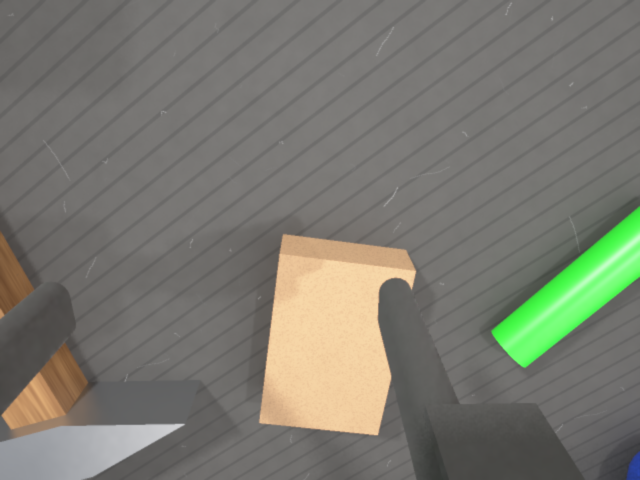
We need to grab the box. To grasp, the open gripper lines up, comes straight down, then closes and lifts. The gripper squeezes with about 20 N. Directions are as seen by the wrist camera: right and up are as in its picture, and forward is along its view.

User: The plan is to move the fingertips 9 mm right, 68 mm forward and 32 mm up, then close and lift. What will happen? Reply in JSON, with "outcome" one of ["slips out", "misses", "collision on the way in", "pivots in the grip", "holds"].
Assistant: {"outcome": "misses"}
